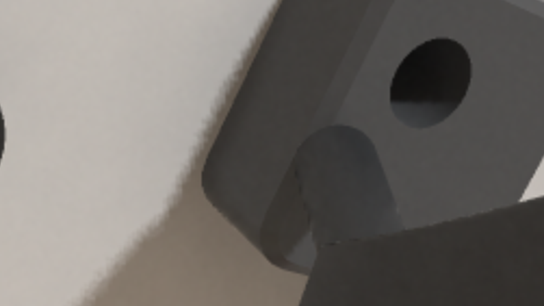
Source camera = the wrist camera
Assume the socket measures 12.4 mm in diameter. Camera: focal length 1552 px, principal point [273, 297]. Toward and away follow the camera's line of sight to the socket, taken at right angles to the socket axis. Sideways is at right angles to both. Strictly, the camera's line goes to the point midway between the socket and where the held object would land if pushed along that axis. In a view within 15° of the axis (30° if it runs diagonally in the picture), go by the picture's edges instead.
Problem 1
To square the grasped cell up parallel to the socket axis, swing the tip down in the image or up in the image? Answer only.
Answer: down

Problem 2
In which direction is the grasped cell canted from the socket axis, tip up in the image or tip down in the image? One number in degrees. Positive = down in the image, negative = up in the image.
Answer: -14.3

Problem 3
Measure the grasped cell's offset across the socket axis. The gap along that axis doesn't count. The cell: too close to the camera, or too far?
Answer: Too close

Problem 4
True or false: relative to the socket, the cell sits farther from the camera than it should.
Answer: False

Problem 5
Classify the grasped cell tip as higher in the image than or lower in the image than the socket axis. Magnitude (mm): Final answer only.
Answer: lower, 14.9 mm

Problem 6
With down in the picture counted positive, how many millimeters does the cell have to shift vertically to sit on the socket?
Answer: -14.9 mm

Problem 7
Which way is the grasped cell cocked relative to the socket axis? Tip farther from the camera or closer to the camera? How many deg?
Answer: farther, 16.1 deg
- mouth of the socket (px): [431, 83]
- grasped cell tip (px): [335, 161]
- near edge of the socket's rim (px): [402, 60]
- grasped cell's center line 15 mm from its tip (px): [354, 221]
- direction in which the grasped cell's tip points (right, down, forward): [-0.12, -0.54, 0.83]
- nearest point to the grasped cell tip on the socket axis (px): [439, 89]
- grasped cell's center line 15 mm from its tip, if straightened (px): [399, 214]
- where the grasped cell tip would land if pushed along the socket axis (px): [327, 155]
